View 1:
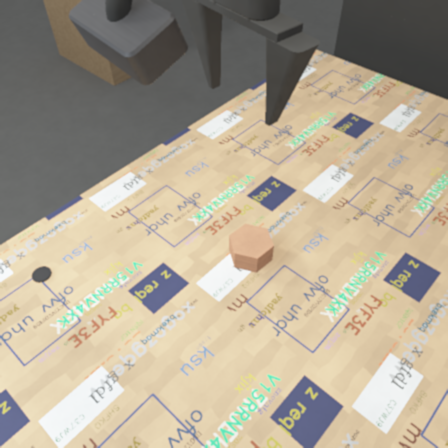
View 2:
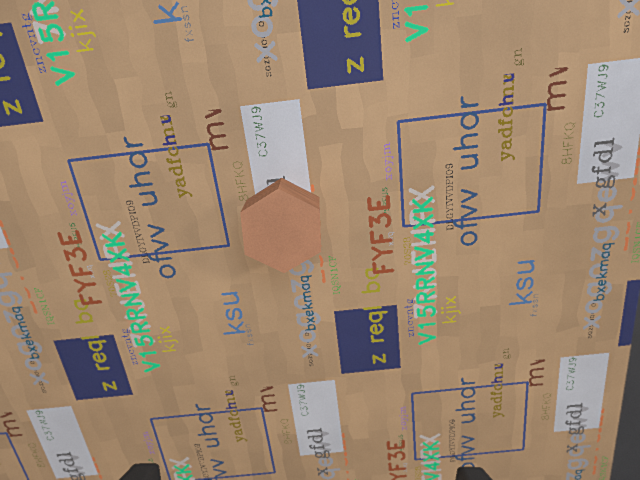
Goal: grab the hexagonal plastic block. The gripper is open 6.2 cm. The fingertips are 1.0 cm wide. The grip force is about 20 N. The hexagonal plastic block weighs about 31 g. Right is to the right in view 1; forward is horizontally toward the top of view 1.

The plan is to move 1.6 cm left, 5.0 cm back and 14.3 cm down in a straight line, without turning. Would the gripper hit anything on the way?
No.
